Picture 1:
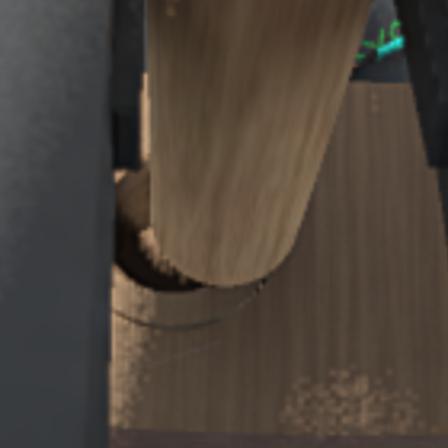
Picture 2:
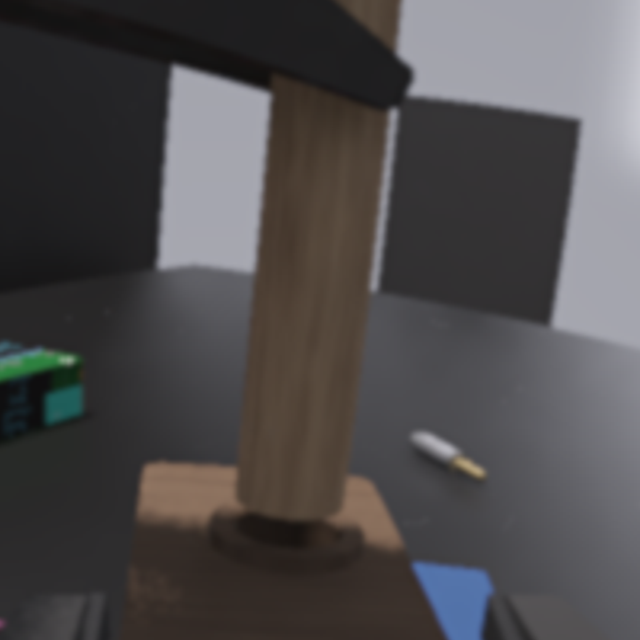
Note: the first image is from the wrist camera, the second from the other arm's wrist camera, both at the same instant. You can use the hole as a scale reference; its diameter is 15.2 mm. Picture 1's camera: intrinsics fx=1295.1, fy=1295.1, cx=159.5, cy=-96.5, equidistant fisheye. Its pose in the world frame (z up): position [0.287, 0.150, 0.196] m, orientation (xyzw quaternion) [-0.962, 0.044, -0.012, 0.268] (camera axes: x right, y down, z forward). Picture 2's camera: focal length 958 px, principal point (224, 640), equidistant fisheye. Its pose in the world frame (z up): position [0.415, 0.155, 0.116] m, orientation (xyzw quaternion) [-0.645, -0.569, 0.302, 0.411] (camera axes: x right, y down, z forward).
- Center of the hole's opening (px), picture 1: (174, 221)

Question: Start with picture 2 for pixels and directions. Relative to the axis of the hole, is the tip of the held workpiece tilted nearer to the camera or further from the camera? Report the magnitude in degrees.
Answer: 0 deg
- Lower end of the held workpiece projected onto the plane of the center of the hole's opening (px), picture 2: (284, 538)
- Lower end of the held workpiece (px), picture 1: (224, 214)
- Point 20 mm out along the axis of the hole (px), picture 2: (302, 389)
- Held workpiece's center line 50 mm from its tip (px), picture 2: (328, 124)
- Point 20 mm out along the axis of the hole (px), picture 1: (176, 156)
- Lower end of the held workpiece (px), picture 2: (289, 499)

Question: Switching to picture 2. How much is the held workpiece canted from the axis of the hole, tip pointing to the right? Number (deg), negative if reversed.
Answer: 0
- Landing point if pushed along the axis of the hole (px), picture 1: (222, 231)
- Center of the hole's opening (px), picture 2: (287, 525)

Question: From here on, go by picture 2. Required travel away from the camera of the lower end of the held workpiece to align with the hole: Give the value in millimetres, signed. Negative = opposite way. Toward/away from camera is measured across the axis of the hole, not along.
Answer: 5.1

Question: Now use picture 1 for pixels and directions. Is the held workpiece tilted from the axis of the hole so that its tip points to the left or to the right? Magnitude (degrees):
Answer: 0 deg
